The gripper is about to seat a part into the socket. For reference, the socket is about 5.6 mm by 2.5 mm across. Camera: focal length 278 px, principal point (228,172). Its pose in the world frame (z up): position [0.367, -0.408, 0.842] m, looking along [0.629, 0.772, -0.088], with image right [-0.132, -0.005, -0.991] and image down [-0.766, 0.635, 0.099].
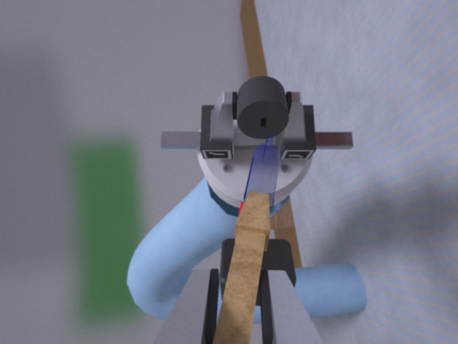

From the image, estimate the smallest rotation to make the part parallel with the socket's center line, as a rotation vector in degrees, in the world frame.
[0, -11, 0]

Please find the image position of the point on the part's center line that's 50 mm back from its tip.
(246,264)

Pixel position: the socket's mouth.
(263,122)

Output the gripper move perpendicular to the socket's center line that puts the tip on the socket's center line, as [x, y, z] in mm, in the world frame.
[0.3, 1.1, 1.7]

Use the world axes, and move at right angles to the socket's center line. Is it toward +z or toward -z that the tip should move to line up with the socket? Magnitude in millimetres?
+z, 1.7 mm

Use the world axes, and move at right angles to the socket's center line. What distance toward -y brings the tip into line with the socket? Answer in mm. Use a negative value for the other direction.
-1.1

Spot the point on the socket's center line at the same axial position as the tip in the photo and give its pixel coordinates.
(265,140)

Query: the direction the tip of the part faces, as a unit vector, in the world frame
[0.94, 0.00, -0.34]

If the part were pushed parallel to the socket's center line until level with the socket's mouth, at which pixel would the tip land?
(268,120)

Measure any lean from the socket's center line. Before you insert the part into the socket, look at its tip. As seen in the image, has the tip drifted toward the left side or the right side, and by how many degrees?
The right side, 11 degrees

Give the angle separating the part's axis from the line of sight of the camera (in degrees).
43°

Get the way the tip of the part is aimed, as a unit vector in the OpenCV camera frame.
[0.22, -0.75, 0.62]

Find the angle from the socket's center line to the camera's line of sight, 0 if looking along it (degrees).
41°

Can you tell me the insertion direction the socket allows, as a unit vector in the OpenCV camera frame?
[0.03, -0.77, 0.64]

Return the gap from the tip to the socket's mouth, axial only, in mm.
10.2 mm

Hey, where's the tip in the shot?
(269,138)

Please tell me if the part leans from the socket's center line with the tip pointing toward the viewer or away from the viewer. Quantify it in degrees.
Away, 2°

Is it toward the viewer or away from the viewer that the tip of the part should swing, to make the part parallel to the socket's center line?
Toward

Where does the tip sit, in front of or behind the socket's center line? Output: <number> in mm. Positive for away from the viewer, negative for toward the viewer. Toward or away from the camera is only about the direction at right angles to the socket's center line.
-0.8

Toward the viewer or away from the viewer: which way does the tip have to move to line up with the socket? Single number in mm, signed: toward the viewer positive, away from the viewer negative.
-0.8
